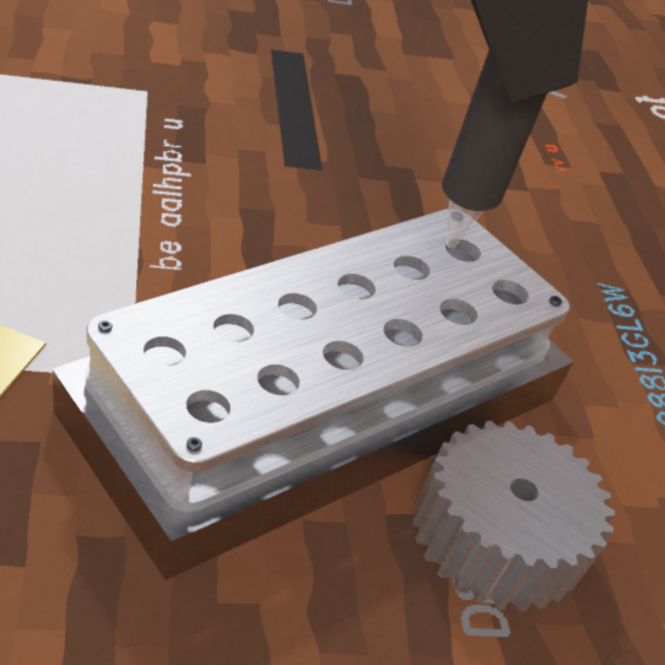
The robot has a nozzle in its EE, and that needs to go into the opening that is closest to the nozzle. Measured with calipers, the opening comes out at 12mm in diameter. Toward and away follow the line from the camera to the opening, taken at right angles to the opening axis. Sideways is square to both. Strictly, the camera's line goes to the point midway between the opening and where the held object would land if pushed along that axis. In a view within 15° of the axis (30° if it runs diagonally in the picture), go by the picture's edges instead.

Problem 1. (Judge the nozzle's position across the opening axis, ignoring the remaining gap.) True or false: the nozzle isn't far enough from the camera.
True

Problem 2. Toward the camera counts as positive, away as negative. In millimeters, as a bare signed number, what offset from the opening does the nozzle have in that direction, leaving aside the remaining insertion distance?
4.2

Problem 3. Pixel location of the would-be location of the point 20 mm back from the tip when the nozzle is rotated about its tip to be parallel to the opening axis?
(475, 181)

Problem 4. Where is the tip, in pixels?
(450, 246)

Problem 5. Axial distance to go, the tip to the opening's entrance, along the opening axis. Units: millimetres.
36.2 mm

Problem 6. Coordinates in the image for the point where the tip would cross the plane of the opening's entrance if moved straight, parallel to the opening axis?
(412, 345)

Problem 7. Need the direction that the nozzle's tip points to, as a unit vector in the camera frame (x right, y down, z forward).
[-0.13, 0.62, 0.77]

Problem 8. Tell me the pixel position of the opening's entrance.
(403, 332)

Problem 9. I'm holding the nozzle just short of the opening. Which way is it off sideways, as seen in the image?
Right.

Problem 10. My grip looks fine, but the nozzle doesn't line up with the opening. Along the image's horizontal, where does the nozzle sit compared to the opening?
To the right of it.

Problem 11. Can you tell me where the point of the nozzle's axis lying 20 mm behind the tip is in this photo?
(474, 183)

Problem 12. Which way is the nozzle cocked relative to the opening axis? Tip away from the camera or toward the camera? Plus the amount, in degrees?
away, 3 degrees

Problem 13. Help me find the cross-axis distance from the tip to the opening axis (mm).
5.7 mm
